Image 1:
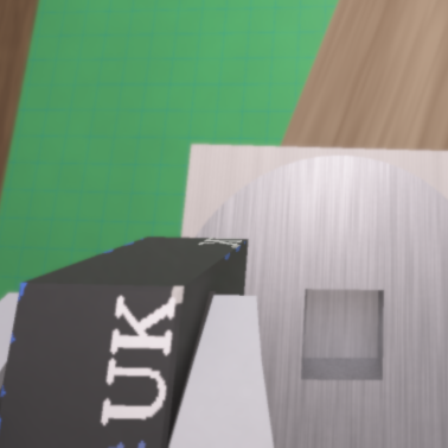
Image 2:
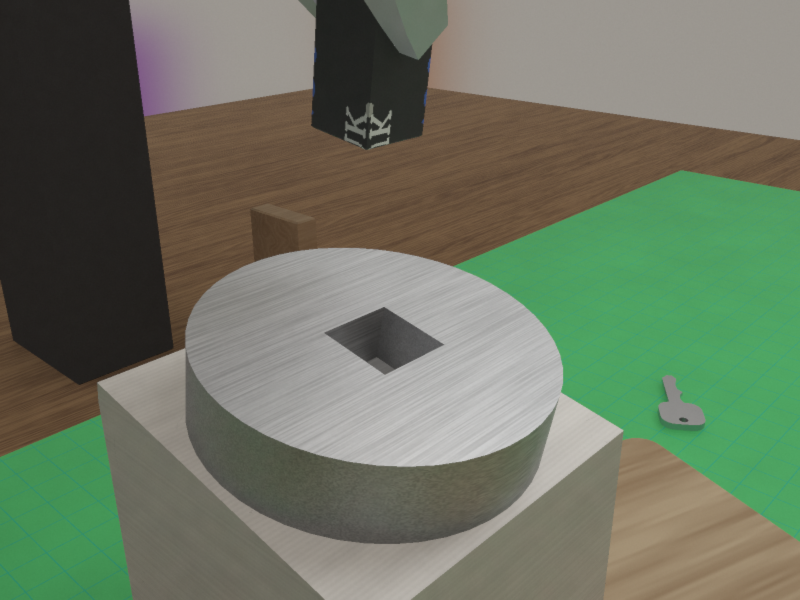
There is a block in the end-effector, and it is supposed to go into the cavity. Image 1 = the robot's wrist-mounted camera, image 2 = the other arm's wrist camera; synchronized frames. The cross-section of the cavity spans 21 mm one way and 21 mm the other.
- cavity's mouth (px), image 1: [343, 333]
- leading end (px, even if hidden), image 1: [193, 292]
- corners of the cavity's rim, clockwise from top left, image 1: [305, 288], [383, 289], [382, 380], [300, 379]
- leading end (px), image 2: [366, 132]
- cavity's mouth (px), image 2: [384, 338]
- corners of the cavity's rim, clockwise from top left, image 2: [323, 332], [384, 306], [444, 344], [384, 374]
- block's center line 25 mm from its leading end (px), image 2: [374, 31]
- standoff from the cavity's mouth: 39.3 mm
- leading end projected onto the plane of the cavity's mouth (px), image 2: [351, 266]
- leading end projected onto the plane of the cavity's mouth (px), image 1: [230, 257]
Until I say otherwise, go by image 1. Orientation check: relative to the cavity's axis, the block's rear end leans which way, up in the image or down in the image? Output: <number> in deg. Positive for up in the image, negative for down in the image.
0
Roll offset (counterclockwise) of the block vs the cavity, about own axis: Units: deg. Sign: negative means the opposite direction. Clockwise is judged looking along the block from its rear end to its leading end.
0
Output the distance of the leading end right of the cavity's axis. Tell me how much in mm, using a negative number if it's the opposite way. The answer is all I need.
-30.4
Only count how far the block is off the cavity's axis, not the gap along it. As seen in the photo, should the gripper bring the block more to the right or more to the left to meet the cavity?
It should bring it more to the right.
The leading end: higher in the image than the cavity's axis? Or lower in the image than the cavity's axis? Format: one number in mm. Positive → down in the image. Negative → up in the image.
-18.6
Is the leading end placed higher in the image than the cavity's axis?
yes
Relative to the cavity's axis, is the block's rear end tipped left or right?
left
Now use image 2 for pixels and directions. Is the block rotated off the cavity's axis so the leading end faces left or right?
right
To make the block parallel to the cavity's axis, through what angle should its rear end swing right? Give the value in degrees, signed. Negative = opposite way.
2
